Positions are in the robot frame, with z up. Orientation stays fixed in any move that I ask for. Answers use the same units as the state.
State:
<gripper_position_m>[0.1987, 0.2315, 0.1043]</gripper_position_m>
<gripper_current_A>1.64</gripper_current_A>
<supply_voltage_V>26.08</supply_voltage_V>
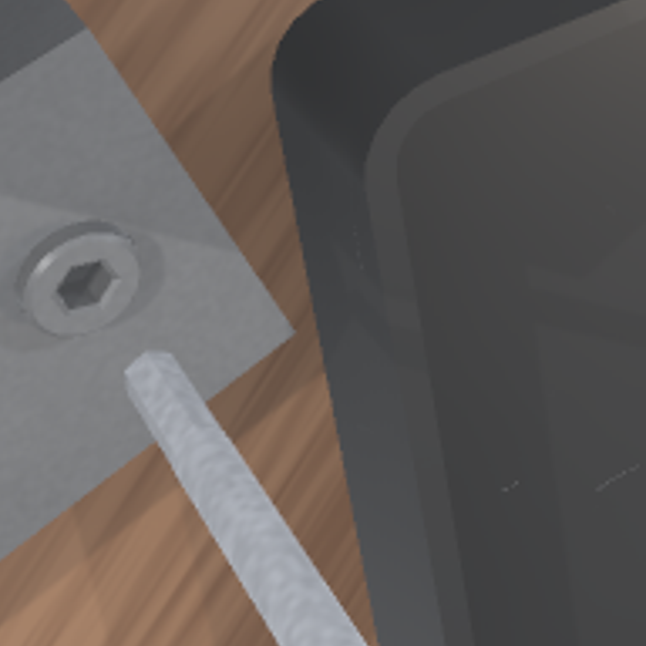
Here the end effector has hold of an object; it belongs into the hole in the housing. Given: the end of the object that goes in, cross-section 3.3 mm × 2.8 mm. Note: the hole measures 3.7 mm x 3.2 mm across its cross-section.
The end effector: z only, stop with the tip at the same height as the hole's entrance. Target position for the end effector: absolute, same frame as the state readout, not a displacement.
[0.1987, 0.2315, 0.0927]

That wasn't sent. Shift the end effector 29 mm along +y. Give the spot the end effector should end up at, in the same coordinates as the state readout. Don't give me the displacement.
[0.1987, 0.2605, 0.1043]
